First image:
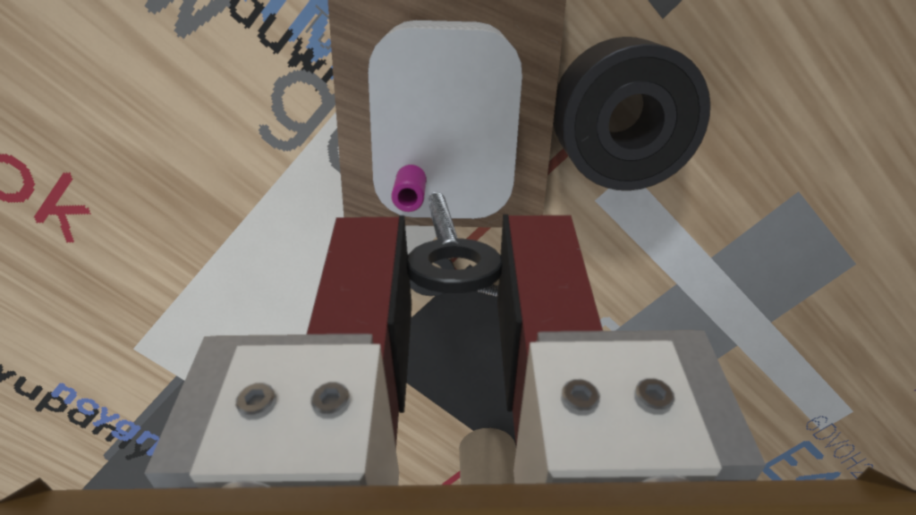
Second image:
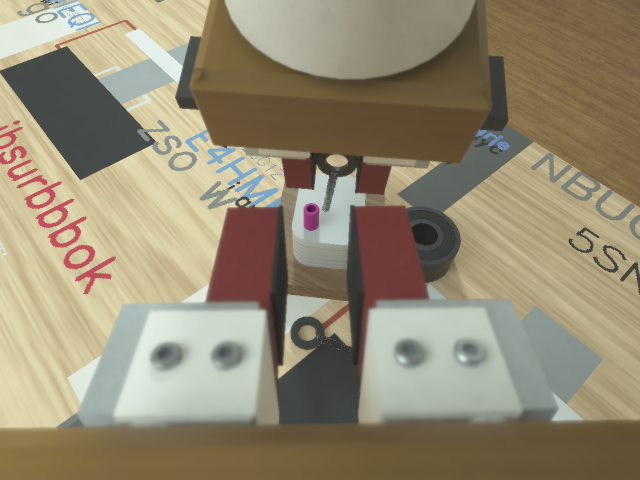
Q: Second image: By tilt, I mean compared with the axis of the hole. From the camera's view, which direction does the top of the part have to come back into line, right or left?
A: Left

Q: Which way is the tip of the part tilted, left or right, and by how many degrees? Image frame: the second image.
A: Left, 7.1 degrees

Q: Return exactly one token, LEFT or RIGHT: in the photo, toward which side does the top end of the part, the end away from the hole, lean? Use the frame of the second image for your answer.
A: RIGHT

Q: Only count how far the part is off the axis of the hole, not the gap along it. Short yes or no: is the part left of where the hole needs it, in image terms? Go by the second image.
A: No

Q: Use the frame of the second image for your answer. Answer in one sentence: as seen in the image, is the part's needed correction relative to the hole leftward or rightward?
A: Its needed correction is leftward.

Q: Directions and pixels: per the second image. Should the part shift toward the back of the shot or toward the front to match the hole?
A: Toward the back

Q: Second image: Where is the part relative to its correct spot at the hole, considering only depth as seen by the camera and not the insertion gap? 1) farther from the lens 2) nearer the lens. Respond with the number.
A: 2
